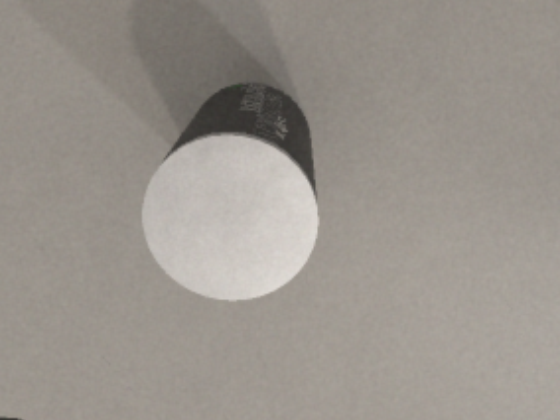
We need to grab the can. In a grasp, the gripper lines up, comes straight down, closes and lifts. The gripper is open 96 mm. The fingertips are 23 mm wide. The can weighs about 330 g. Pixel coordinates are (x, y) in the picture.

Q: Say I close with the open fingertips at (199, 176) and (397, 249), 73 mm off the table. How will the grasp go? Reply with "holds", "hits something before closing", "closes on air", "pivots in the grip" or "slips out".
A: hits something before closing
